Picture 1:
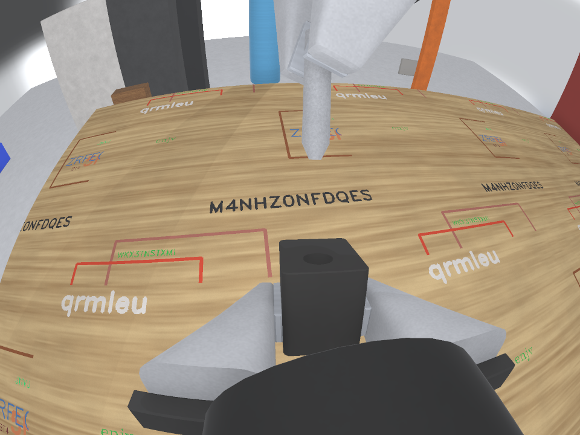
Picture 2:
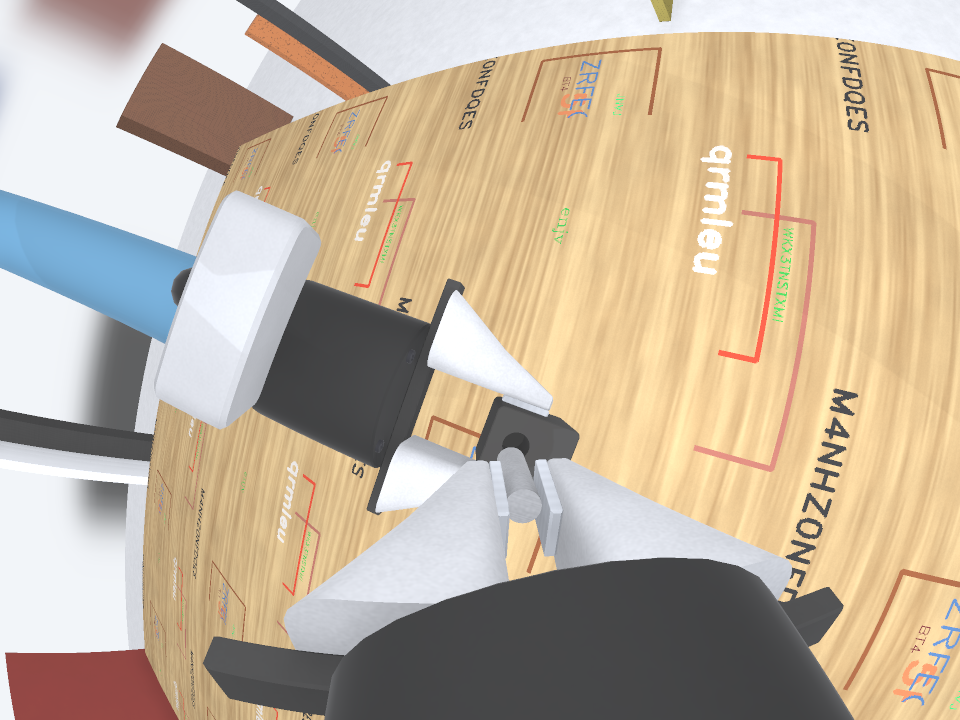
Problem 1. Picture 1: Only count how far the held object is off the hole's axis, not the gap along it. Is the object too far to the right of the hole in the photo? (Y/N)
N
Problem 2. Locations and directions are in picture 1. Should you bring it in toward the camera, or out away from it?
Out away from it
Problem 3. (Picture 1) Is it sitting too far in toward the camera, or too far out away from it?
Too far in toward the camera
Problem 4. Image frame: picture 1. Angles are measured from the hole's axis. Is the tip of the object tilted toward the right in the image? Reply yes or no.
no
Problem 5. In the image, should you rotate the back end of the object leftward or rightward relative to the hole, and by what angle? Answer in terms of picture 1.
Leftward, 2.0°
